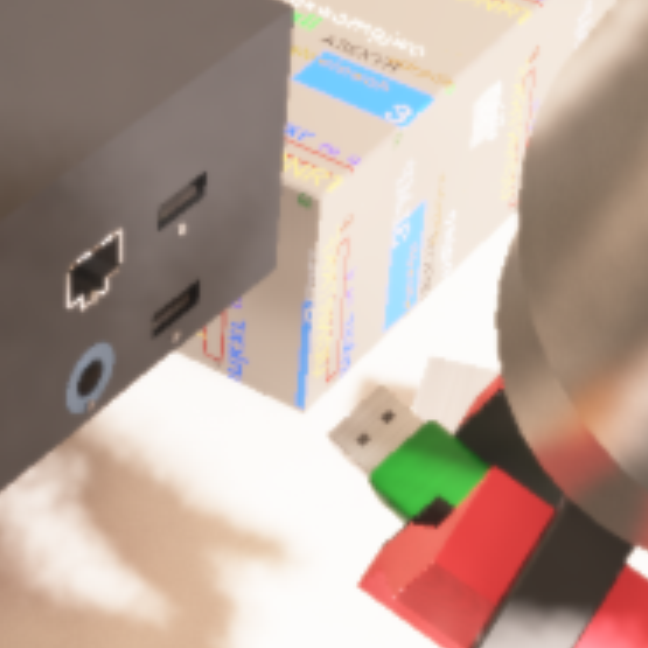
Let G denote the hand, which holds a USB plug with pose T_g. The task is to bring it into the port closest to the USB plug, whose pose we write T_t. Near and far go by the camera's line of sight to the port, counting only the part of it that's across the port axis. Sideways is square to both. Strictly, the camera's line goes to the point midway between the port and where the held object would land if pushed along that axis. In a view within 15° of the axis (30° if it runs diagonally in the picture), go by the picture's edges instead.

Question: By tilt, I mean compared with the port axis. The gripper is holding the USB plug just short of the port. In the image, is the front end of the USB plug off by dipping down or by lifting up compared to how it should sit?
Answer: up

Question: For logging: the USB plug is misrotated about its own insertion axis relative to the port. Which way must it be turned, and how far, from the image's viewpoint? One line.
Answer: clockwise 26 degrees

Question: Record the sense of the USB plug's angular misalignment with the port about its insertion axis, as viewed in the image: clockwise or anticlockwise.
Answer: anticlockwise

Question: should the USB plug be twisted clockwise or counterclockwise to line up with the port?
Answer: clockwise

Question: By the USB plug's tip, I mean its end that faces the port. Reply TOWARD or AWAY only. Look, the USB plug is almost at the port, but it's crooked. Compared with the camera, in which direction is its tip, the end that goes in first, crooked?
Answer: AWAY

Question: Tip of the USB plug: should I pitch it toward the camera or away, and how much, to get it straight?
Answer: Toward, 14°

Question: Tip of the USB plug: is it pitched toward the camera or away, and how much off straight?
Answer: Away, 14°

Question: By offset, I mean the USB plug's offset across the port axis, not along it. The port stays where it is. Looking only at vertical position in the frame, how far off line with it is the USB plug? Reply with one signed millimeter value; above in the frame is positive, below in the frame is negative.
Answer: -1.7 mm
